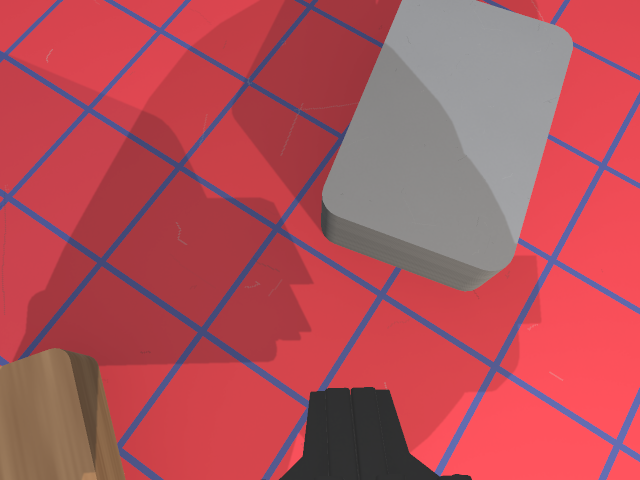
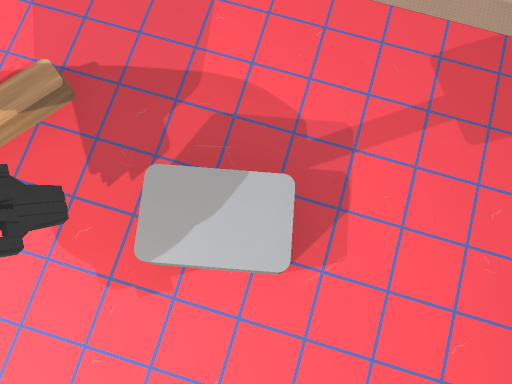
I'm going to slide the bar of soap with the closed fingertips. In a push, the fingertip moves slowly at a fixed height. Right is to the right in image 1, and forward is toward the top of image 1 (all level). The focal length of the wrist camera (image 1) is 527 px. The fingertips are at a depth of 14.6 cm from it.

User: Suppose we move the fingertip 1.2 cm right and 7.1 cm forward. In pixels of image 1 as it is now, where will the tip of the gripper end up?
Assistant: (384, 171)

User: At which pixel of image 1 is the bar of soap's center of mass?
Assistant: (444, 135)

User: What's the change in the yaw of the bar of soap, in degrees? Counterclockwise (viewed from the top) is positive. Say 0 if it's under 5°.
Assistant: -7
